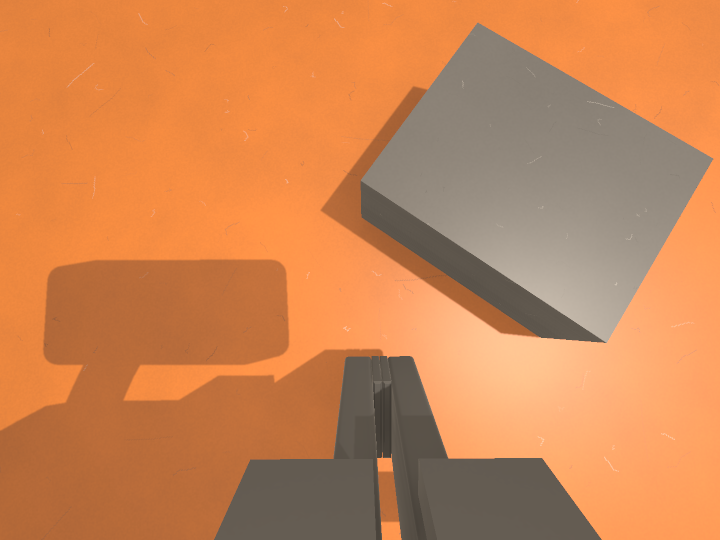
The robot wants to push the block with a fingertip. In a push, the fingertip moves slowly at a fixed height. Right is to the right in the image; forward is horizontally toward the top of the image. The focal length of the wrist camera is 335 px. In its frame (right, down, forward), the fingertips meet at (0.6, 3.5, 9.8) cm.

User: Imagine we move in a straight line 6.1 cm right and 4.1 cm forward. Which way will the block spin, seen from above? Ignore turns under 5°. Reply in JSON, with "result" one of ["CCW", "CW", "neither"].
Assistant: {"result": "CCW"}
